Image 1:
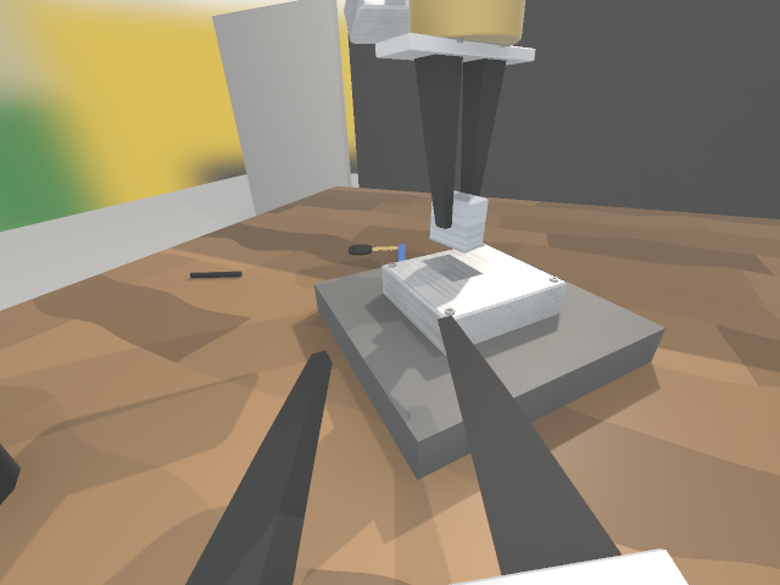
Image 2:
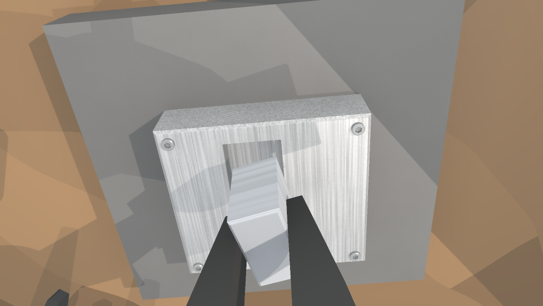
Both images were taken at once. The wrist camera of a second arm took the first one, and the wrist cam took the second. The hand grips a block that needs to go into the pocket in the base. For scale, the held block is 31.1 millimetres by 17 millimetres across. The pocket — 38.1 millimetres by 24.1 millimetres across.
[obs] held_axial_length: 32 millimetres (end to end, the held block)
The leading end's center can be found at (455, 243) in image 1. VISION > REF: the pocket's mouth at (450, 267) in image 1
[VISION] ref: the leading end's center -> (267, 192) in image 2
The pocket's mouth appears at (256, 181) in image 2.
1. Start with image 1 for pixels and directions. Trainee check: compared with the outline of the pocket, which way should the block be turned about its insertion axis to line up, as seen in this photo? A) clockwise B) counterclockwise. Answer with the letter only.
A
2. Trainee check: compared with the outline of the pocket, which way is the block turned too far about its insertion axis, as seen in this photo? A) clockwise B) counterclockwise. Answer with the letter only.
B
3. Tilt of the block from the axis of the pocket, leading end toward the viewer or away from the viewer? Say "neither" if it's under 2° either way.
neither
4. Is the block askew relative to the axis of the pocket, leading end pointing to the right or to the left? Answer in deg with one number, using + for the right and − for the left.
-2
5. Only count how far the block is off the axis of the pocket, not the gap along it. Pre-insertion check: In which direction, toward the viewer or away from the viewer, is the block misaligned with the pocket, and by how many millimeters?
Away from the viewer, 6 mm
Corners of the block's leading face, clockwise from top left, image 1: (431, 240), (446, 234), (479, 247), (464, 253)
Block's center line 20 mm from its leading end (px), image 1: (457, 214)
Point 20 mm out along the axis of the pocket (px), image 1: (452, 239)
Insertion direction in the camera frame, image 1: [0.03, 0.87, 0.48]
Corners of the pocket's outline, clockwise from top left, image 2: (222, 144), (281, 139), (287, 213), (234, 217)
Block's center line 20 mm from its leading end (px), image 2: (268, 227)
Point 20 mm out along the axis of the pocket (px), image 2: (255, 209)
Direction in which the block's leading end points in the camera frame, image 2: [-0.03, -0.52, 0.85]
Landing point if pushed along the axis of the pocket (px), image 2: (267, 172)
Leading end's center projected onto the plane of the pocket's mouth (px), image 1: (453, 263)
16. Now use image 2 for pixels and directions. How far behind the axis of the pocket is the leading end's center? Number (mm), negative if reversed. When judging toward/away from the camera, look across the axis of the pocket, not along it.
-4
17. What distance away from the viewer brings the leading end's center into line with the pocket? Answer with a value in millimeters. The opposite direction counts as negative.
4
